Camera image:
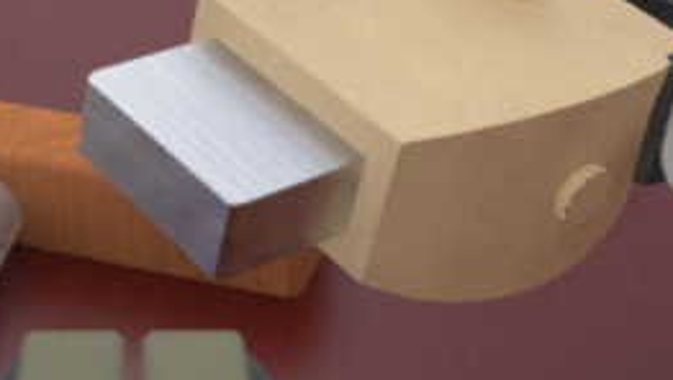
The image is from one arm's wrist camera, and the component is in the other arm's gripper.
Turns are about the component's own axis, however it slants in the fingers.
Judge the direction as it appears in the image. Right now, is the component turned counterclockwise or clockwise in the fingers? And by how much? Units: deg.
Clockwise, 12°
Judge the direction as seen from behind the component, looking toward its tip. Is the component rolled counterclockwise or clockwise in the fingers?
Counterclockwise
